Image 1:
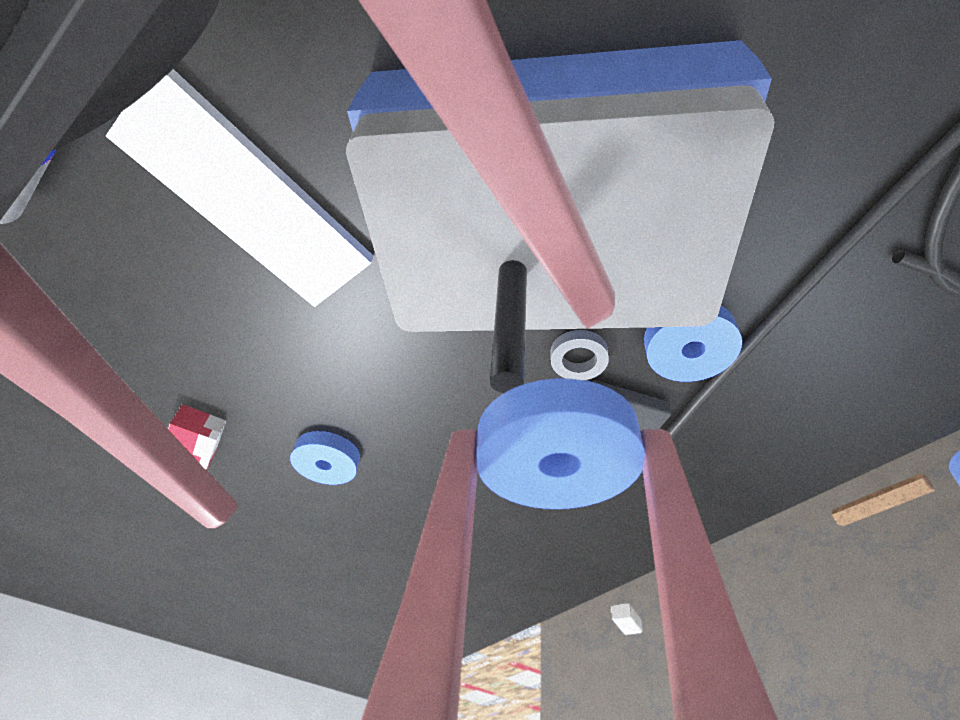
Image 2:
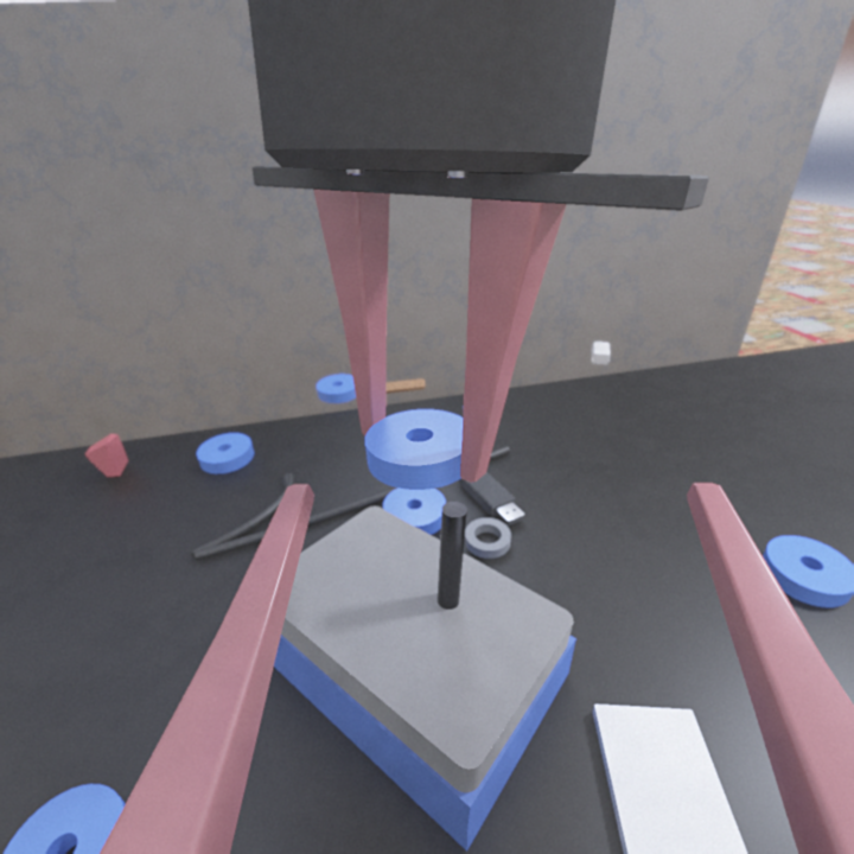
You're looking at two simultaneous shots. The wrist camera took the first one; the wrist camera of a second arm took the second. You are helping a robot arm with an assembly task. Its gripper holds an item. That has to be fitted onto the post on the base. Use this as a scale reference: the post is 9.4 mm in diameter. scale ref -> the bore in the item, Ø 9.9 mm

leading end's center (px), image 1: (556, 431)
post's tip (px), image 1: (506, 383)
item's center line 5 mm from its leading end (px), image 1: (558, 448)
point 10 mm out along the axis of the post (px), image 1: (505, 412)
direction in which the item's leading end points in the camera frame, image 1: [0.04, -0.71, 0.71]
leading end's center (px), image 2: (421, 458)
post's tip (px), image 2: (454, 509)
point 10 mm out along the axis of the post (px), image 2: (455, 486)
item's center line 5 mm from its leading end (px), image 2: (420, 446)
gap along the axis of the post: 18 mm
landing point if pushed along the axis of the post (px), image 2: (420, 499)
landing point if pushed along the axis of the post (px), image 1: (555, 373)
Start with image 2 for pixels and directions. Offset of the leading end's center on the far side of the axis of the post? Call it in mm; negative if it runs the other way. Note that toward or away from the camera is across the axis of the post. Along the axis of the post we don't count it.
5
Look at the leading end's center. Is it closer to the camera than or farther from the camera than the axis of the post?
farther
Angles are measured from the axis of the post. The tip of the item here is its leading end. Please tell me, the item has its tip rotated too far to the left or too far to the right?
Too far to the right.
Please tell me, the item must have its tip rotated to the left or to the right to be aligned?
To the left.
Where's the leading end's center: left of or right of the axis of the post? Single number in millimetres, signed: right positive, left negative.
-13
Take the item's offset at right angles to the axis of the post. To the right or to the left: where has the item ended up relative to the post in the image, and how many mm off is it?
To the left, 13 mm
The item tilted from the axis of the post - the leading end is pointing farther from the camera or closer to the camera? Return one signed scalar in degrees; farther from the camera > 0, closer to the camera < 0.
1
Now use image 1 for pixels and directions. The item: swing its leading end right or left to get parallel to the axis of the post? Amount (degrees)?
3° right
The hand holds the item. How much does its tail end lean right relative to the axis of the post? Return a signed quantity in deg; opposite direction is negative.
3
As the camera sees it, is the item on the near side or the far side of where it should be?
the near side
